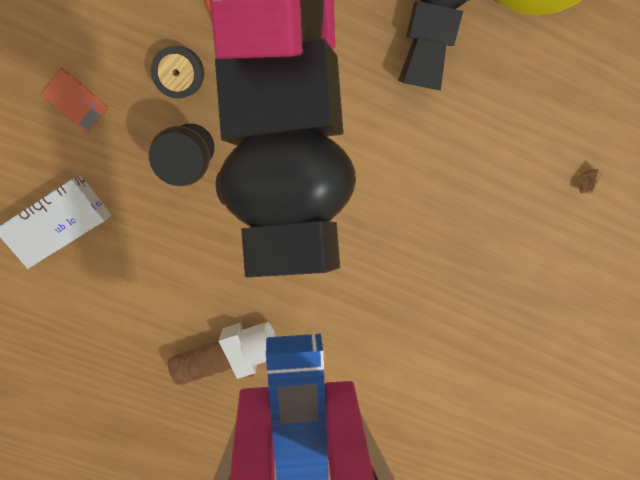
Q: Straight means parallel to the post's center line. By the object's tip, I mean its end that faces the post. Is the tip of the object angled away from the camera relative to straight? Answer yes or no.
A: no
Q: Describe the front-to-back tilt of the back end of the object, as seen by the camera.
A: Leaning away from the camera
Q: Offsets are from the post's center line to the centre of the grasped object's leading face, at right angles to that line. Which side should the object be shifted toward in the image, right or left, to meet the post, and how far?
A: Left, 1 mm
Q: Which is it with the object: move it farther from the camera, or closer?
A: Move it closer to the camera, 6 mm.
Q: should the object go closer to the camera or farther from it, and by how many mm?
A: closer to the camera, 6 mm
